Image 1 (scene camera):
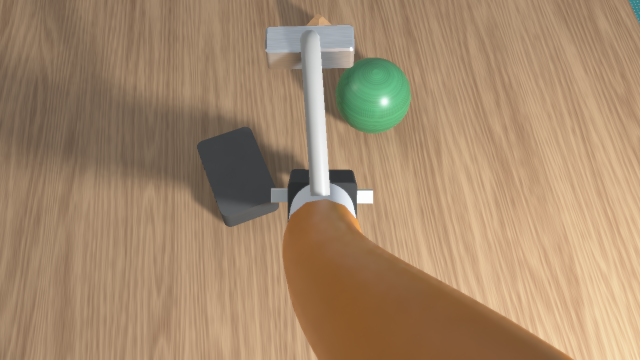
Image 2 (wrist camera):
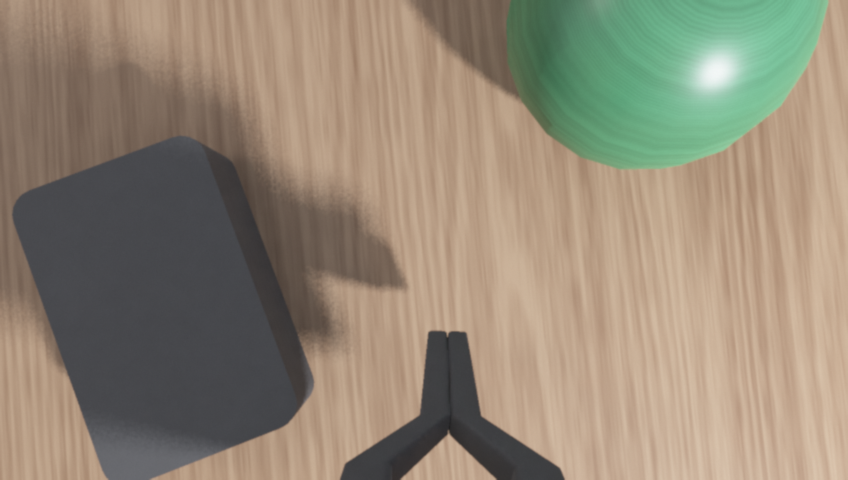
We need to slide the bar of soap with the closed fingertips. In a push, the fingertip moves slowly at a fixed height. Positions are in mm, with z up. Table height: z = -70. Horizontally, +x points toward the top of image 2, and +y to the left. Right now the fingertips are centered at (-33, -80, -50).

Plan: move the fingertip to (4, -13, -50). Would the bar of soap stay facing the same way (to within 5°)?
No

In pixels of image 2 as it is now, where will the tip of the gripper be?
(208, 214)

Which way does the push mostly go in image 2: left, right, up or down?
left
